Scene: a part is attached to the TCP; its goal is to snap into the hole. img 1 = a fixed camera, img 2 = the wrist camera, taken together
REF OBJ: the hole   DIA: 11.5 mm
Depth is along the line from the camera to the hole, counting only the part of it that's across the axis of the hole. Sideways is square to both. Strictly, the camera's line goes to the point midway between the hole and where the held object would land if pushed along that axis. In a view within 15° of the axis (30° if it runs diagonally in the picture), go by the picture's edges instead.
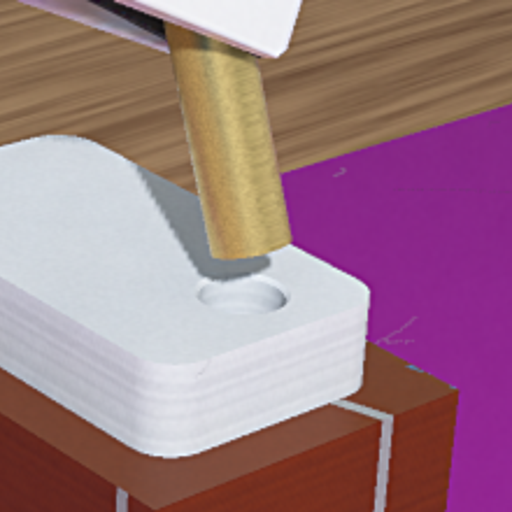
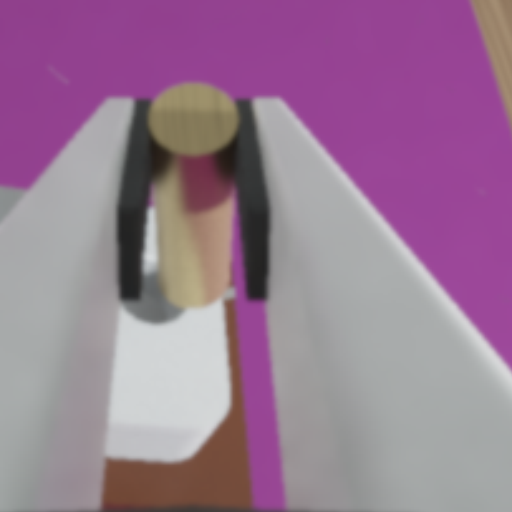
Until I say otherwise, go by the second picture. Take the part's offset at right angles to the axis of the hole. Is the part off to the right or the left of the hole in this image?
The right

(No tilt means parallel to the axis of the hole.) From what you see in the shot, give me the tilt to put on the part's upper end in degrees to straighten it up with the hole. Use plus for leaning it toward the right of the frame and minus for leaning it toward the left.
14°

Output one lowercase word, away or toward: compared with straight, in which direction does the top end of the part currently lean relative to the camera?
toward

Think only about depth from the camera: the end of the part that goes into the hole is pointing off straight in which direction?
Away from the camera

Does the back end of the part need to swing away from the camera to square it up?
Yes
